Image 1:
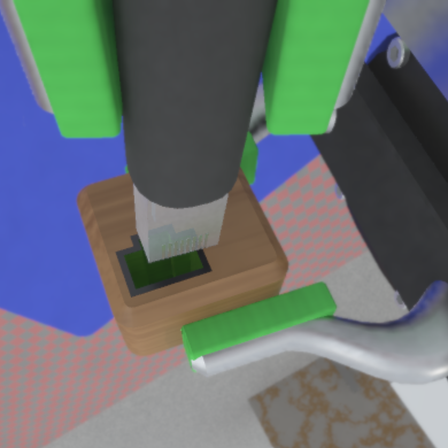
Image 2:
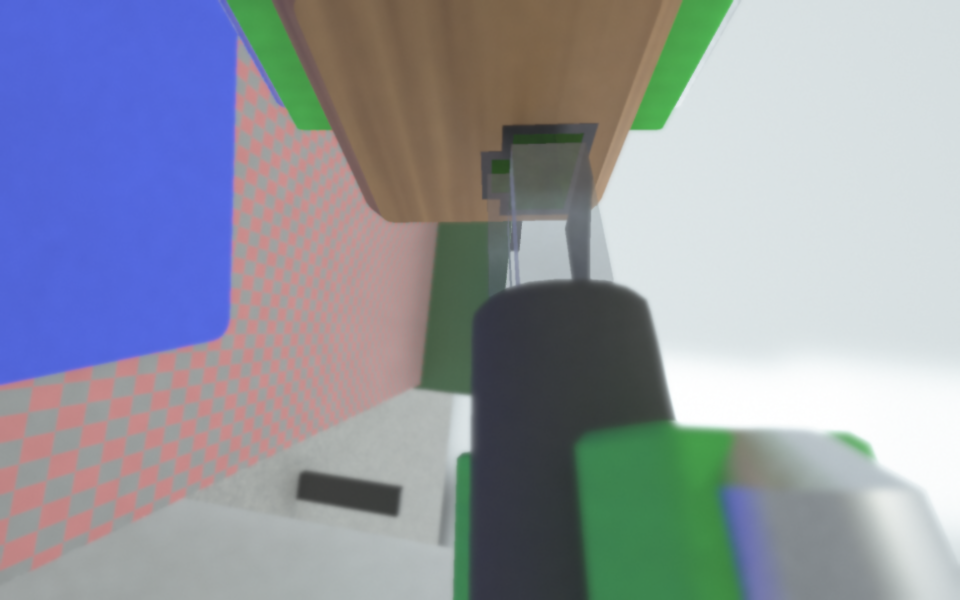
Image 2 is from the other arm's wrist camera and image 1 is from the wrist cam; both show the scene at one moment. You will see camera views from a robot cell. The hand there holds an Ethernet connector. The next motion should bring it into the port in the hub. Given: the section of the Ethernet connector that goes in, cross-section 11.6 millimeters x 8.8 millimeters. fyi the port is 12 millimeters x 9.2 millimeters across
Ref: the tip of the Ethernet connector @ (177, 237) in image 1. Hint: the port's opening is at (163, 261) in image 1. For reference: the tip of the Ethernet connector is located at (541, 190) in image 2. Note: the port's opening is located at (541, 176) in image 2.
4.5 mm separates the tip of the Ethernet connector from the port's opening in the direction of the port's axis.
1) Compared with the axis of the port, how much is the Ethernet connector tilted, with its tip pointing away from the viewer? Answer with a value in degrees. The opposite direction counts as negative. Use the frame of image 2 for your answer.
5

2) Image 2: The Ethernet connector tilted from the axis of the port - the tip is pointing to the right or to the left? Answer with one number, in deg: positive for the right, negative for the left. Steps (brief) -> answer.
Tip at (541, 190)
30 mm back along its center line: (578, 533)
If it were straight, that would be at (569, 529)
The difference has a component of 8.5 px to the right
At about 15.34 px/mm, that's 8.5 / 15.34 = 0.6 mm
Its tail end leans asin(0.6 / 30) = 1° that way, so its tip points to the left
So: -1

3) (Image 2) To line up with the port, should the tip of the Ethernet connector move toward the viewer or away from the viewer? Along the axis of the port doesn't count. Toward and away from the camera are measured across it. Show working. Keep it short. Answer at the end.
Image 2: tip at (541, 190), port at (541, 176)
Image 1: tip at (177, 237), port at (163, 261)
Let g be the gap along the axis, d the offset away from image 2's camera, and s the offset to the right in image 2
s ≈ -0.2 mm
In image 2 it looks 1.4 mm out along the axis: 0.75 g + 0.67 d = 1.4
In image 1 it looks 2.7 mm across the axis (right is positive): -0.93 d + 0.37 s = 2.7
Solving: g = 4.5 mm, d = -3.0 mm
So: Away

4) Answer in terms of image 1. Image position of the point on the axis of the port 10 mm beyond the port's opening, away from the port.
(158, 225)

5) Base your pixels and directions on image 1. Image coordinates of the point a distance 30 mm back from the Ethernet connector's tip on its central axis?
(189, 53)

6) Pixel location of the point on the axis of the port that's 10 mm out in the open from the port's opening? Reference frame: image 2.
(547, 251)

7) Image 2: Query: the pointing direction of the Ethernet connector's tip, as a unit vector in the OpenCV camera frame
[0.00, -0.87, 0.49]

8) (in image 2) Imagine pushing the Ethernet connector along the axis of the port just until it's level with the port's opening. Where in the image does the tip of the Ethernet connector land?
(538, 156)

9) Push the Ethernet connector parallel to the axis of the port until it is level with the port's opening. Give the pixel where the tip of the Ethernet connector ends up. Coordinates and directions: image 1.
(178, 253)

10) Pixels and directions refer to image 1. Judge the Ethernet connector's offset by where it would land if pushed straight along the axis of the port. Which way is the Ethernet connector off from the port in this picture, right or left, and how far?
Right, 2.7 mm

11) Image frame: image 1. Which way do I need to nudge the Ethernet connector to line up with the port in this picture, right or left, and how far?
Left, 2.7 mm
